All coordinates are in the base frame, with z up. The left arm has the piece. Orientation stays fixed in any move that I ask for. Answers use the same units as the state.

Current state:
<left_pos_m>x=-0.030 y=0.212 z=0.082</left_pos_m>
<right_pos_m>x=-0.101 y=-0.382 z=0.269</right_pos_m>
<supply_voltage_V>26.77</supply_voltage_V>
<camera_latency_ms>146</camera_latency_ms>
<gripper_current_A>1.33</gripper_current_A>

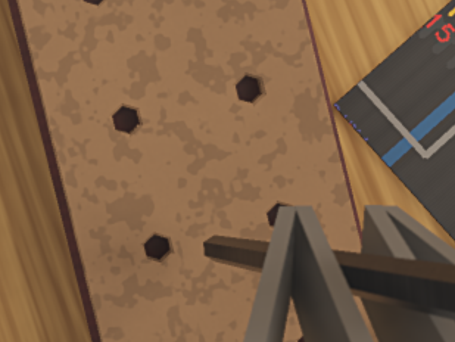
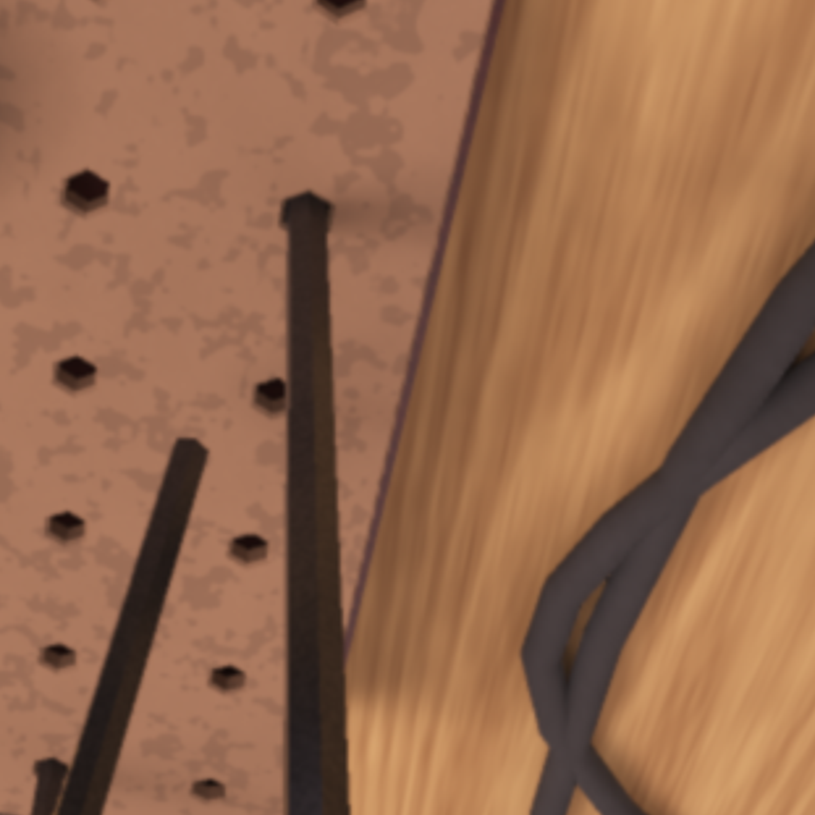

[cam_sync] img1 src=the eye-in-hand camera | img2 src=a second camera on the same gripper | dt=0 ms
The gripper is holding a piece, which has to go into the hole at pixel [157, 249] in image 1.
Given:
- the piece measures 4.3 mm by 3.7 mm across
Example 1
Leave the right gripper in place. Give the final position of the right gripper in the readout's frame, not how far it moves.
x=-0.101 y=-0.382 z=0.269
